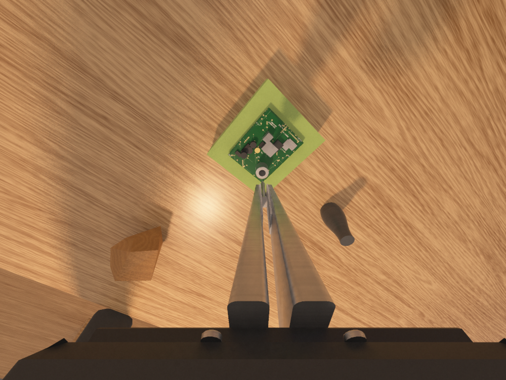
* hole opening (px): [262, 173]
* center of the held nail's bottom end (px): [262, 181]
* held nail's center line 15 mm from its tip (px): [263, 190]
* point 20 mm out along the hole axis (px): [263, 184]
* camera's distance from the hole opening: 16.4 cm
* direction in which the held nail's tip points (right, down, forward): [0.00, -0.50, 0.87]
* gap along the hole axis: 1.61 cm
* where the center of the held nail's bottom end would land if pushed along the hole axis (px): [261, 172]
